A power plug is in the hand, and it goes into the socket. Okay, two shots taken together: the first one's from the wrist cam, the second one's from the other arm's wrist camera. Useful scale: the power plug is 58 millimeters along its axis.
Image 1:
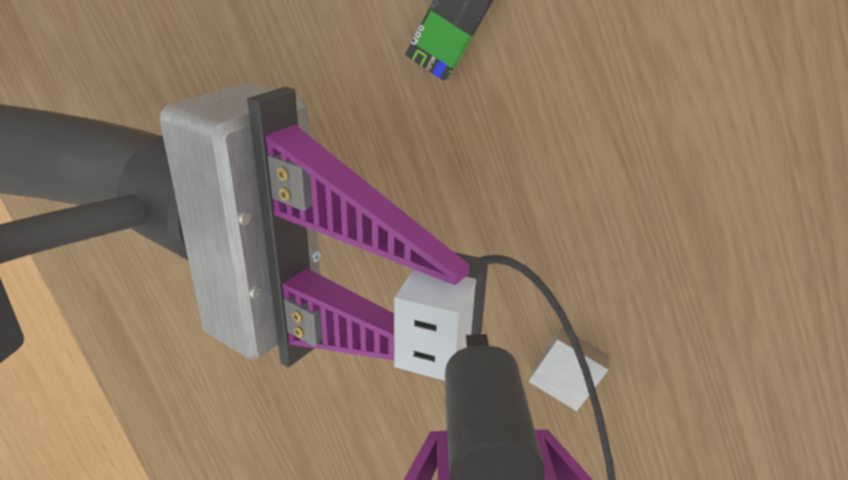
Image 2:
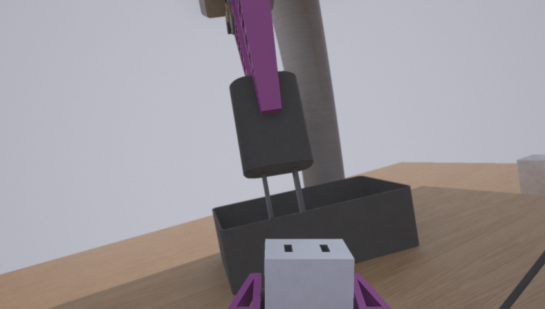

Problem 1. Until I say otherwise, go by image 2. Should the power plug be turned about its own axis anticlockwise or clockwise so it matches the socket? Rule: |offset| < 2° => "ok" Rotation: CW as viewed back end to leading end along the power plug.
Clockwise
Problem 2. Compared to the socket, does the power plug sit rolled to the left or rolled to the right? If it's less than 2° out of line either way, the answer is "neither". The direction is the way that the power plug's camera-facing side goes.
Right
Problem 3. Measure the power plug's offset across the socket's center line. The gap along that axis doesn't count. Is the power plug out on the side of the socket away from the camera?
Yes
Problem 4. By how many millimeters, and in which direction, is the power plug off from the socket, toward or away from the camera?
17.9 mm away from the camera
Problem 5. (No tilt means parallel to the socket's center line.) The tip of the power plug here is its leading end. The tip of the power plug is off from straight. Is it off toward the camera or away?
toward
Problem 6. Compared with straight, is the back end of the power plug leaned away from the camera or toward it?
Away from the camera
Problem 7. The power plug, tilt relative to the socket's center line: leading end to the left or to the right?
Right
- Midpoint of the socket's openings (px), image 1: [424, 341]
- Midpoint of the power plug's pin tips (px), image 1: [475, 354]
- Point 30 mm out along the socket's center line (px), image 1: [389, 406]
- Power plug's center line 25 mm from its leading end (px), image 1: [483, 405]
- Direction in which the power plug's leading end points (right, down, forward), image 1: [0.01, -0.35, 0.93]
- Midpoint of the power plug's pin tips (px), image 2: [287, 216]
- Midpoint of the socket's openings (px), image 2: [306, 248]
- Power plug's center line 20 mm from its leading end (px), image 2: [278, 167]
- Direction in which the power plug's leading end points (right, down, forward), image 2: [0.17, 0.96, -0.24]
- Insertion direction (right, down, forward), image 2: [0.00, 1.00, 0.09]
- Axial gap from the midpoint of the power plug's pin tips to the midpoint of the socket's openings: 6.7 mm
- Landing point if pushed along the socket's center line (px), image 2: [287, 232]
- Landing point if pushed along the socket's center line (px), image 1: [481, 340]
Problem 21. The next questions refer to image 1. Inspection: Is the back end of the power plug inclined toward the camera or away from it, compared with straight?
The back end is inclined 16° toward the camera.
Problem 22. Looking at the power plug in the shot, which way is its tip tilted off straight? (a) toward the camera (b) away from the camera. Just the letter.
b
